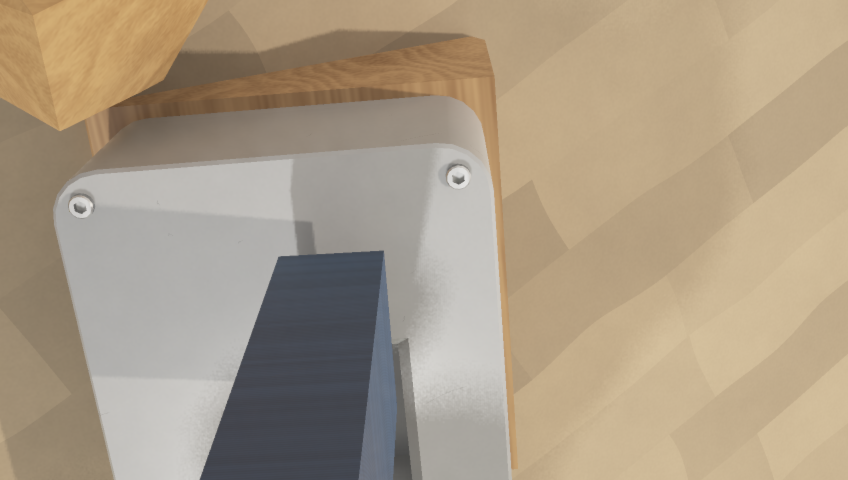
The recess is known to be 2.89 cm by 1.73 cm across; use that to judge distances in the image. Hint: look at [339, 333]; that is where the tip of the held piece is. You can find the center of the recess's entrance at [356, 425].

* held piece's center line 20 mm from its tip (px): [328, 398]
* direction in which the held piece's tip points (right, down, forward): [-0.01, -0.38, 0.93]
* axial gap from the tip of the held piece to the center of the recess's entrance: 9.1 mm
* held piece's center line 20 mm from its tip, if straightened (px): [328, 398]
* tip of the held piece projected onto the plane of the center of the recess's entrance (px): [344, 308]
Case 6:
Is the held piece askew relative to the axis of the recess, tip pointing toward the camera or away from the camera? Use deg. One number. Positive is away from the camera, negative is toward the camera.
0
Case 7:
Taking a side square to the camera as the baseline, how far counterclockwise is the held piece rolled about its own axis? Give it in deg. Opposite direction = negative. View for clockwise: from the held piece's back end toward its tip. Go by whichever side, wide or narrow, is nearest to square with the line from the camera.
14
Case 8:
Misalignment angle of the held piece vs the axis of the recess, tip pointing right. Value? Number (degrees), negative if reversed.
0
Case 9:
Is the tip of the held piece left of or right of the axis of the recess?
left
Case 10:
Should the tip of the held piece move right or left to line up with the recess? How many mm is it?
4.9 mm right
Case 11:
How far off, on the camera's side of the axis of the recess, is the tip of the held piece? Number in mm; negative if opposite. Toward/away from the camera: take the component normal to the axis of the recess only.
22.3
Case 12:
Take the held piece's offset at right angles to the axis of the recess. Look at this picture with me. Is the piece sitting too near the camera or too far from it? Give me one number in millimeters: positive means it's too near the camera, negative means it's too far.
+22.3 mm
